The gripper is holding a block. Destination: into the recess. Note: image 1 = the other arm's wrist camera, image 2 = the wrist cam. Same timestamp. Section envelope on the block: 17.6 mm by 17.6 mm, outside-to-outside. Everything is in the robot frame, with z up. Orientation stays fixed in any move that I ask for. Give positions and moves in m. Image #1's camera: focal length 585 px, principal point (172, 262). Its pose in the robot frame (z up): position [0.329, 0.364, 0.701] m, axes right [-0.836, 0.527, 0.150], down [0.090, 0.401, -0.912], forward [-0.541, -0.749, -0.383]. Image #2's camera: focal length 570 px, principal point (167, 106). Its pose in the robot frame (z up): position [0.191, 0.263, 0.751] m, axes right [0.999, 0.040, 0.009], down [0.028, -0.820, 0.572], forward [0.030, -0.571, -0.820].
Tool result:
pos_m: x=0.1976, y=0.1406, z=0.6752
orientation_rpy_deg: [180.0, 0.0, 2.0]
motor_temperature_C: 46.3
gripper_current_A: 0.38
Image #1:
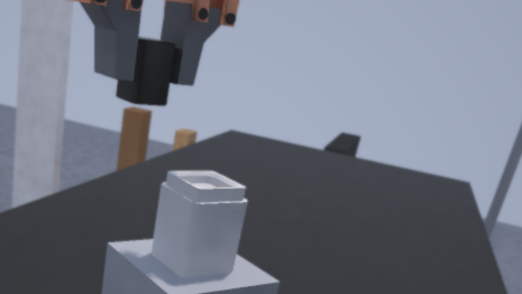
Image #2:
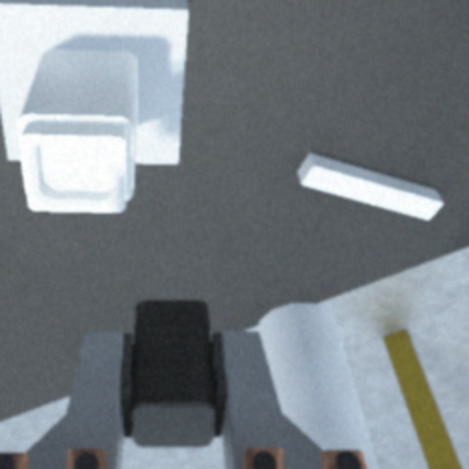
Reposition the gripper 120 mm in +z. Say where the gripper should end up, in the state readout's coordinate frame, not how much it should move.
x=0.1976, y=0.1406, z=0.7952
